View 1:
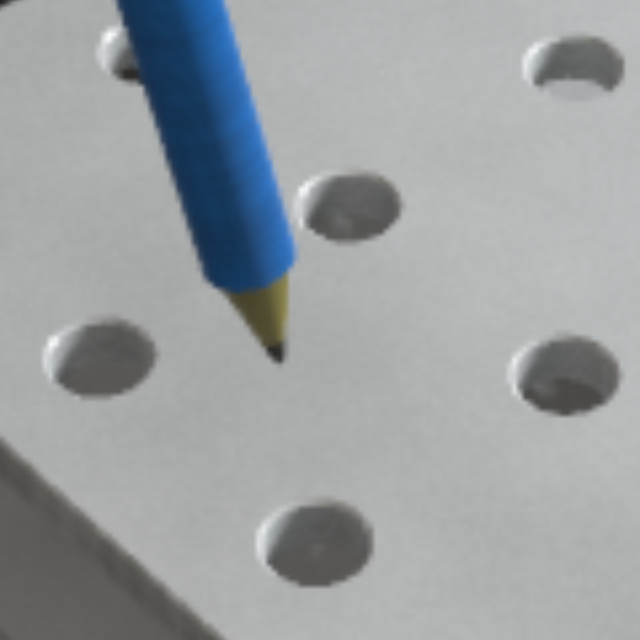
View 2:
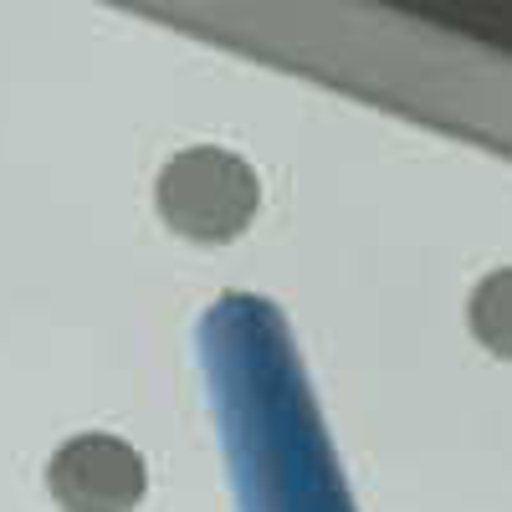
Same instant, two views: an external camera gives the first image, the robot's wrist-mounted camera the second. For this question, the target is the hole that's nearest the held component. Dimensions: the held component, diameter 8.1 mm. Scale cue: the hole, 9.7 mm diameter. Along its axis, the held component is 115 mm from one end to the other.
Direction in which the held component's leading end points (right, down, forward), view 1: [0.15, 0.70, 0.70]
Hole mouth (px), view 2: (209, 194)
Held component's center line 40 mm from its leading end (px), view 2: (289, 488)
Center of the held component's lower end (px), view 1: (279, 361)

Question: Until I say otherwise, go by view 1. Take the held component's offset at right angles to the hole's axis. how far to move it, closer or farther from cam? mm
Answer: closer, 3 mm

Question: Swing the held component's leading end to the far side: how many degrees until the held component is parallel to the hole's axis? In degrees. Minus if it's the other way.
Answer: 5

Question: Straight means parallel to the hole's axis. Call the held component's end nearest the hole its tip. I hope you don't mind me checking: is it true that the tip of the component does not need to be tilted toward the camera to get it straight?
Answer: Yes
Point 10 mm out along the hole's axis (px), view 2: (197, 230)
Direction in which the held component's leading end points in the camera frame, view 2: [-0.21, -0.31, 0.93]
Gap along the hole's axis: 20 mm
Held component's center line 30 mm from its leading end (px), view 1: (195, 83)
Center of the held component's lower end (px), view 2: (228, 290)
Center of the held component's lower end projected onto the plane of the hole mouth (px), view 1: (288, 516)
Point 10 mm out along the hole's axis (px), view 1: (312, 468)

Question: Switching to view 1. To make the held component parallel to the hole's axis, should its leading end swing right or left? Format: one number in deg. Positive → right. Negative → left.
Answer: -10

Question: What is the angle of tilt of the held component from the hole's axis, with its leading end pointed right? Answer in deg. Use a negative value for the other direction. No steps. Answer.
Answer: 10
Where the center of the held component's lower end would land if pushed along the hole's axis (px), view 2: (249, 212)
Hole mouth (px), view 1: (315, 542)

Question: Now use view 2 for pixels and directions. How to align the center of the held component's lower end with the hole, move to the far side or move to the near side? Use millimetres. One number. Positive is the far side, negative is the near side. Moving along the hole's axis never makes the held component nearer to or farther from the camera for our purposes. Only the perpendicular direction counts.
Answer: -1

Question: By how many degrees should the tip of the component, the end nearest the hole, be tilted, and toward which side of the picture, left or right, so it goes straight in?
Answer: 11° to the right
